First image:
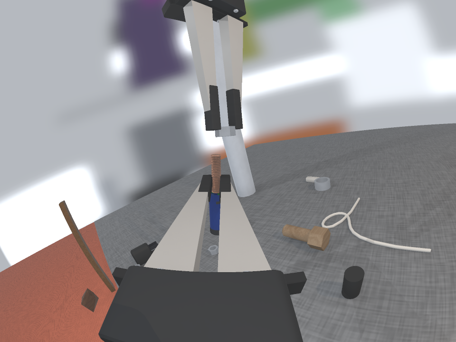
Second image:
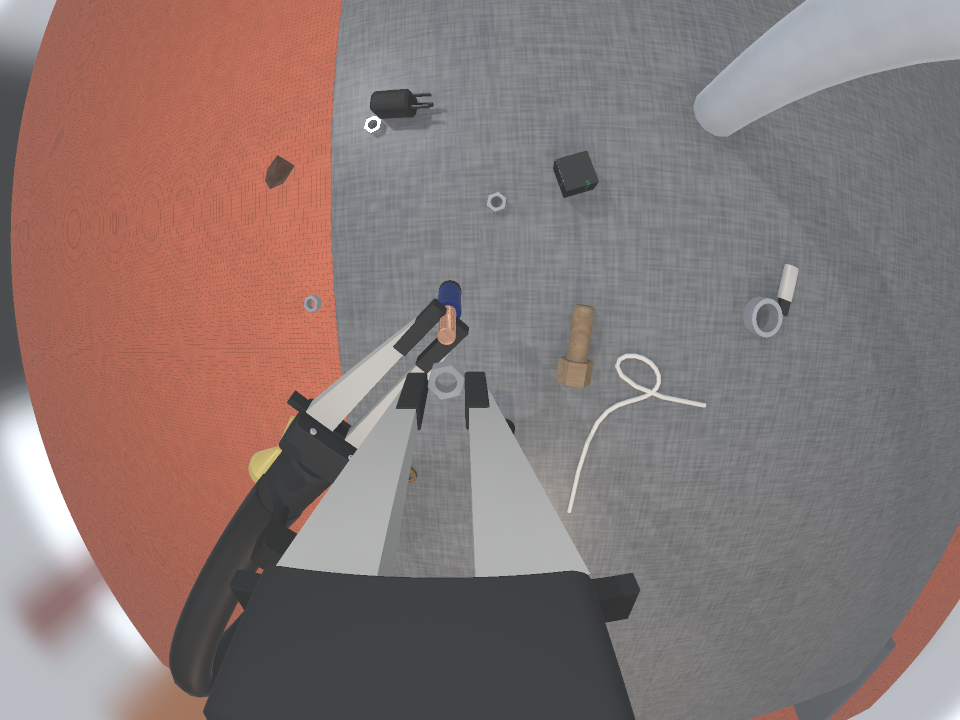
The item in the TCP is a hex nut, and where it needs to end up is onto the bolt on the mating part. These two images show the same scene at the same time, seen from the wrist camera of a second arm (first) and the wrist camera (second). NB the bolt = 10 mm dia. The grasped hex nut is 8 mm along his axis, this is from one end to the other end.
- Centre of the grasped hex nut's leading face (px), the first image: (225, 136)
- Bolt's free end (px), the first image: (215, 154)
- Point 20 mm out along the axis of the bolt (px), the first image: (215, 134)
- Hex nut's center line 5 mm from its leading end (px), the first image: (225, 130)
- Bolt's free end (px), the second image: (446, 336)
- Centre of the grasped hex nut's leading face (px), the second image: (446, 376)
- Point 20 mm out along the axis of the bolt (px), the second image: (445, 353)
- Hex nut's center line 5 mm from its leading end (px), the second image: (446, 379)
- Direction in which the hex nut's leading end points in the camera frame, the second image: [-0.04, -0.34, 0.94]
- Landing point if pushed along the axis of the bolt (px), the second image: (447, 359)
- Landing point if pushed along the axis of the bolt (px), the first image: (225, 156)

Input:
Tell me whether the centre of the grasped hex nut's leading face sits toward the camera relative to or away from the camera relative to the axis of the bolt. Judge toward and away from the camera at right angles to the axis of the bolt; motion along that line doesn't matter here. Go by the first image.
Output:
Toward

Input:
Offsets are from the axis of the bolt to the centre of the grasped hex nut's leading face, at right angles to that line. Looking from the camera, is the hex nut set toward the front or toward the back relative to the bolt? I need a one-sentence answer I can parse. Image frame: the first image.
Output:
It is set toward the front.

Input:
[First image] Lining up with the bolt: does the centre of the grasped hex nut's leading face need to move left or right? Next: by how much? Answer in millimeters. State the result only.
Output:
Left, 9.0 mm

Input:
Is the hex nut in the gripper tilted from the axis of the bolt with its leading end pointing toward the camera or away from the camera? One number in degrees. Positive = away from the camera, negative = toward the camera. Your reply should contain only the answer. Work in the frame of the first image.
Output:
-4.6
